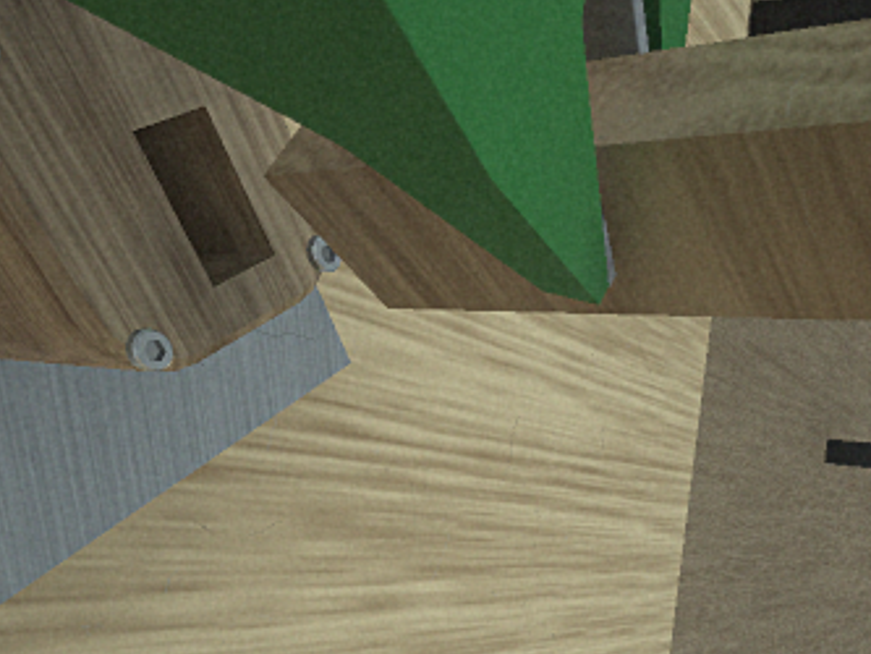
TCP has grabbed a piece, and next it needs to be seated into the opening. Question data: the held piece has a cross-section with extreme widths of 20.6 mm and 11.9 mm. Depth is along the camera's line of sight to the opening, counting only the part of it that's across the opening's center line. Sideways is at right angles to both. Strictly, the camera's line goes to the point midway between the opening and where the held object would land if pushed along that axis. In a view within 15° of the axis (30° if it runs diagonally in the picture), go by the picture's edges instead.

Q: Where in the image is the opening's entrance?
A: [209, 198]
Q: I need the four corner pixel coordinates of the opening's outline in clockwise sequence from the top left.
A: [132, 131], [205, 105], [275, 255], [213, 287]
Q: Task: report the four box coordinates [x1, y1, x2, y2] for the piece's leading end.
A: [267, 112, 422, 300]
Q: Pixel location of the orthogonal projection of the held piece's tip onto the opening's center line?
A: [384, 193]
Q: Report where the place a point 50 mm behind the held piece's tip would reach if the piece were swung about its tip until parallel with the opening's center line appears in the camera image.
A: [716, 204]
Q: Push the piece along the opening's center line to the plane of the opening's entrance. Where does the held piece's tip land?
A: [174, 214]
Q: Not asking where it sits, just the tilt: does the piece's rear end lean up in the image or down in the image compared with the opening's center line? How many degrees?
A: up, 1°
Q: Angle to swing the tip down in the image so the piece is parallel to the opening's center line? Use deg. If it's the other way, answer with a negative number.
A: -1
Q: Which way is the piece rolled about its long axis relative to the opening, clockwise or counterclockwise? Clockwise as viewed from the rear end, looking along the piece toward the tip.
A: counterclockwise
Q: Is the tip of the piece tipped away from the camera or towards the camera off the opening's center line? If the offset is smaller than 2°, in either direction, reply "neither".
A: away
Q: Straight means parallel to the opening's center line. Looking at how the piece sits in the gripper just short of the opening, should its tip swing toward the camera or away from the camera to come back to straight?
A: Its tip should swing 6° toward the camera.
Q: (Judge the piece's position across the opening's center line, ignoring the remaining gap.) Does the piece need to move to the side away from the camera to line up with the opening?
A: Yes
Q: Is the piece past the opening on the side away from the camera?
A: No
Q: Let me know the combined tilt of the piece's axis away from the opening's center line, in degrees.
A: 6°
